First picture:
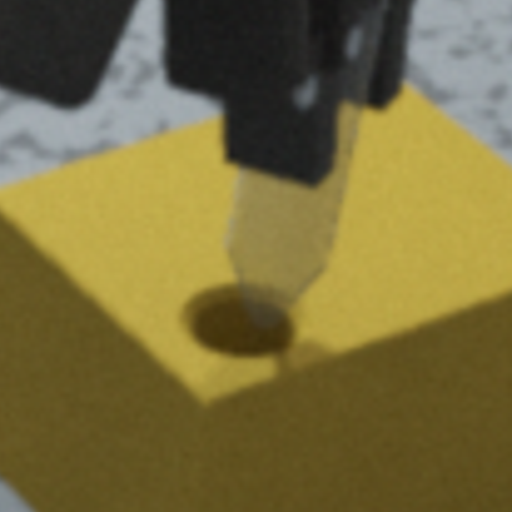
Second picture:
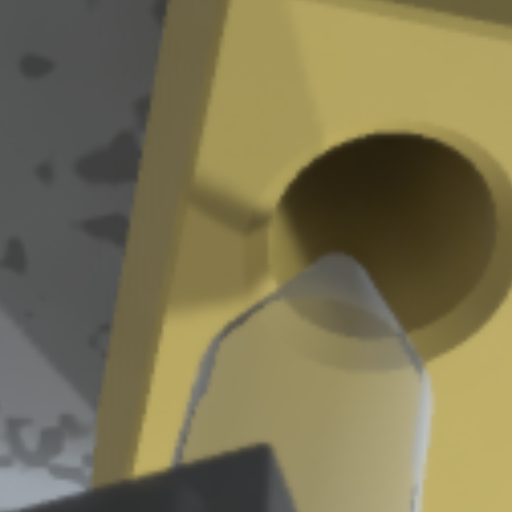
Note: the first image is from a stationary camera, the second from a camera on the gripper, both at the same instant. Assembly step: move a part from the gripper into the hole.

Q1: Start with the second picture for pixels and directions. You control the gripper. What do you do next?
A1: Swing the part's back end 9° to the right and 2° away from the viewer, pivoting on its tip. Shift the part 3.5 mm to the right. Then slide it straight in.
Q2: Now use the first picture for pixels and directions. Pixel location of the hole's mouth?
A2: (244, 319)
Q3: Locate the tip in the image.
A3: (263, 319)
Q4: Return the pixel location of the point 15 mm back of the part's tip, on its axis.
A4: (278, 248)
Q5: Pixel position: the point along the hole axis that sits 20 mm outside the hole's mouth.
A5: (250, 214)
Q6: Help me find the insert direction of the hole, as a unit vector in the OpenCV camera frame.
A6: [-0.02, 0.73, 0.68]
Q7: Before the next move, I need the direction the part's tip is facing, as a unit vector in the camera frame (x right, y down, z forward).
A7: [-0.12, 0.64, 0.76]
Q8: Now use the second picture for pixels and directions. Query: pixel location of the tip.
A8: (337, 278)
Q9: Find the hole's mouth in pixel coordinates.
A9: (382, 256)
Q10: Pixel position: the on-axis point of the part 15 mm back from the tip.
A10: (311, 404)
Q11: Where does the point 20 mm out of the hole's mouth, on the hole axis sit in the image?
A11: (400, 432)
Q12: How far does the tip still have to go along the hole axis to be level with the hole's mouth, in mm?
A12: 1.5 mm
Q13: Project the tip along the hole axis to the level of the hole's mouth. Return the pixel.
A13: (336, 267)
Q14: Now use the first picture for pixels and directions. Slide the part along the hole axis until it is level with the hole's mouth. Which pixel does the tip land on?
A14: (263, 326)
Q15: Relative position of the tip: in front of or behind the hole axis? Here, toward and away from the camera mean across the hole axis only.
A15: In front
